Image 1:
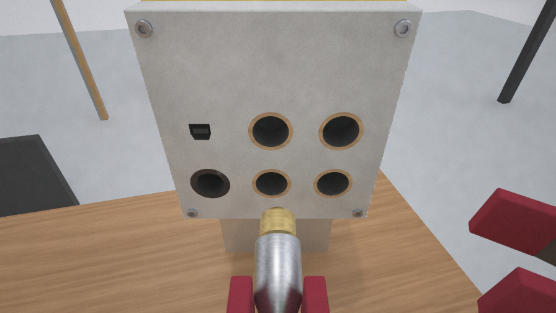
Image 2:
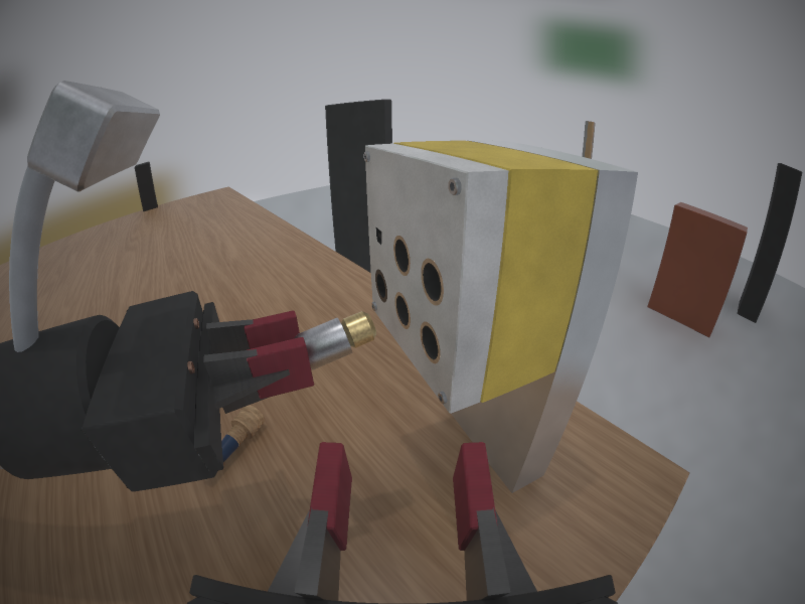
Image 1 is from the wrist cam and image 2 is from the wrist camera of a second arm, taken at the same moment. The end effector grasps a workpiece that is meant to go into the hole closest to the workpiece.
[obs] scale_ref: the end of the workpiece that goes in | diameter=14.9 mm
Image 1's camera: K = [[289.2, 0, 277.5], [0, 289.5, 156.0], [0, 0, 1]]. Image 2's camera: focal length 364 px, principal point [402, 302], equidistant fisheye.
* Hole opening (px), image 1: [271, 184]
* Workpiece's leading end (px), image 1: [277, 213]
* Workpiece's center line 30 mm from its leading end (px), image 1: [277, 285]
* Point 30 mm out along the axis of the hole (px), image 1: [270, 235]
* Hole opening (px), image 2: [402, 310]
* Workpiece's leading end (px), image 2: [372, 323]
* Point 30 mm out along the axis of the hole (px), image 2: [343, 324]
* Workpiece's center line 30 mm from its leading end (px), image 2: [313, 348]
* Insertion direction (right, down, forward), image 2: [0.91, -0.21, 0.34]
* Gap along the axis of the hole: 17.0 mm
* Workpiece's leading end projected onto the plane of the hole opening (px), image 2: [404, 315]
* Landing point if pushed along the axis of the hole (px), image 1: [277, 186]

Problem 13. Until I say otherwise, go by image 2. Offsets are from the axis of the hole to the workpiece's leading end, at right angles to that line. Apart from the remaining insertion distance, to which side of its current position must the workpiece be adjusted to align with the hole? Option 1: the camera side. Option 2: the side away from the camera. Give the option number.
2

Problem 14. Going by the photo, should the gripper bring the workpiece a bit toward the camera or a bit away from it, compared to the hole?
A bit away from the camera, 1.7 mm.

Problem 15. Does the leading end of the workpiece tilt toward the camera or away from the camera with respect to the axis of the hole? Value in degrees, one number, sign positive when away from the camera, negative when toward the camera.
-6

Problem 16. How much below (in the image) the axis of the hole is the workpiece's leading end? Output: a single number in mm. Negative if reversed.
2.7

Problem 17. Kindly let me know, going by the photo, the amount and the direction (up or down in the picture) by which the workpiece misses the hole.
Down, 2.7 mm

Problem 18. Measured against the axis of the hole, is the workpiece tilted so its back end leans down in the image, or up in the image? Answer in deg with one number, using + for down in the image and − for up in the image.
9

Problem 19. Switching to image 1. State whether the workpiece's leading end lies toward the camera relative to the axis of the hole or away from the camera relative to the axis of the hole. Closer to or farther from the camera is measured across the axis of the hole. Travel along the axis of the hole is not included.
Away

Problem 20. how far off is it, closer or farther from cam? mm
farther, 1.2 mm
